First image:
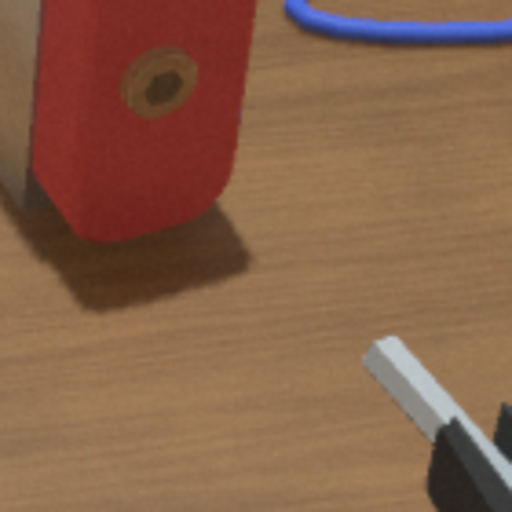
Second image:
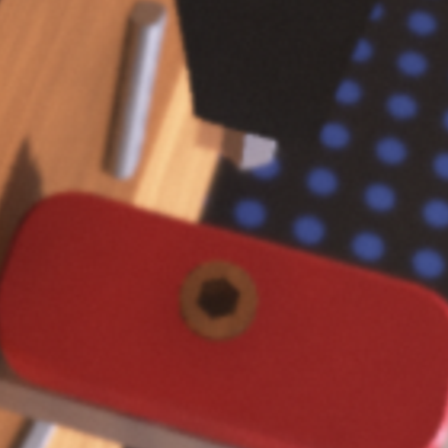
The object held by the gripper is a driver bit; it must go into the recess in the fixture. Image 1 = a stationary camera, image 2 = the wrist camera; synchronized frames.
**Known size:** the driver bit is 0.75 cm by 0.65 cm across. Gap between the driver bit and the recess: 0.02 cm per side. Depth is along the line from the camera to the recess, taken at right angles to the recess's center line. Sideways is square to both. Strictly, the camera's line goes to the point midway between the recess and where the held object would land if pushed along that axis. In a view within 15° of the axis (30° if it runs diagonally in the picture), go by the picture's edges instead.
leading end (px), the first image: (380, 352)
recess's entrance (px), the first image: (163, 88)
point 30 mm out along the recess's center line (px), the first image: (250, 197)
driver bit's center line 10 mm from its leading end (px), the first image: (417, 394)
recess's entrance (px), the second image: (218, 297)
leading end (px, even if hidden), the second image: (248, 144)
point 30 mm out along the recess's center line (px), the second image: (224, 242)
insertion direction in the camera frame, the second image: [0.00, 0.42, 0.91]
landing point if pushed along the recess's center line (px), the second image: (227, 299)
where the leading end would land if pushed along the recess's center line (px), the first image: (163, 81)

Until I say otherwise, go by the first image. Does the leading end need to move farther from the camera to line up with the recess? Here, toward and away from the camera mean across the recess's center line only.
yes

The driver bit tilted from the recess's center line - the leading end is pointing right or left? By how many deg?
2° left
